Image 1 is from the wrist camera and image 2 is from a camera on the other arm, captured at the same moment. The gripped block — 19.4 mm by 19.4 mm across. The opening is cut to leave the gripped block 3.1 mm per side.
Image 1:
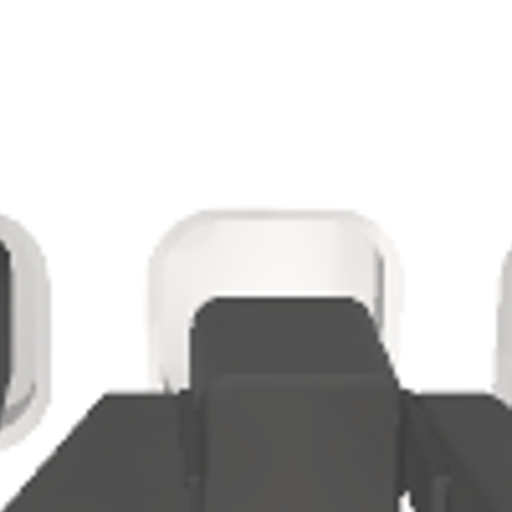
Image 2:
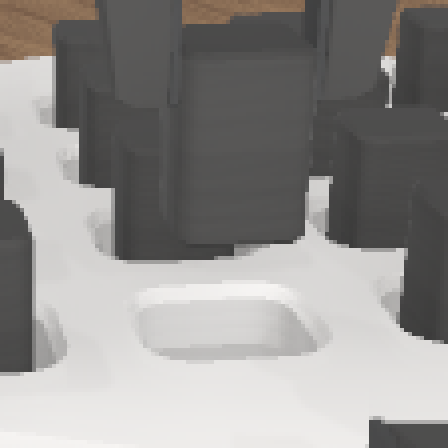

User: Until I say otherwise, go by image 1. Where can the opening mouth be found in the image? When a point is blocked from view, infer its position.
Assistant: (273, 333)
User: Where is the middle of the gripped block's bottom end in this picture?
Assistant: (280, 381)
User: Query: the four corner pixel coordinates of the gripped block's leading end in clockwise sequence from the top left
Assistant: (199, 302), (365, 302), (358, 457), (198, 457)
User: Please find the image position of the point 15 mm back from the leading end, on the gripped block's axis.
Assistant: (290, 427)
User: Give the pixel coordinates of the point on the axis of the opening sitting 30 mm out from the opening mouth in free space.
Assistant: (292, 419)
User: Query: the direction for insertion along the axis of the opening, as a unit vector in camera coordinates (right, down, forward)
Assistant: [0.00, -0.33, 0.95]
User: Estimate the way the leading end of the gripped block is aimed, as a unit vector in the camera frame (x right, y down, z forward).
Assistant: [0.00, -0.33, 0.95]
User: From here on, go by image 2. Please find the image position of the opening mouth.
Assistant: (225, 319)
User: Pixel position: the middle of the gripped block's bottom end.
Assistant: (229, 226)
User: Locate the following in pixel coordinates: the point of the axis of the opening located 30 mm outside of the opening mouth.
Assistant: (235, 128)
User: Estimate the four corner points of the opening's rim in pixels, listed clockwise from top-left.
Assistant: (129, 293), (283, 284), (330, 347), (160, 358)
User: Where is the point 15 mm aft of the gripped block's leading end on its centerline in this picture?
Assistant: (234, 128)
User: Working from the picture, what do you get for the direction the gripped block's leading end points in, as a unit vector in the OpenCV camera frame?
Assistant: [0.01, 0.89, 0.46]
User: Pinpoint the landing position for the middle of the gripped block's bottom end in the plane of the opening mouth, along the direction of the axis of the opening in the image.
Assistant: (225, 316)
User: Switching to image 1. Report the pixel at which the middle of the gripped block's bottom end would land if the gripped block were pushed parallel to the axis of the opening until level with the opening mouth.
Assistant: (271, 341)
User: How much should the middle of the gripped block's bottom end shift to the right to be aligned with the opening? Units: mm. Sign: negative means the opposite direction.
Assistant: +0.4
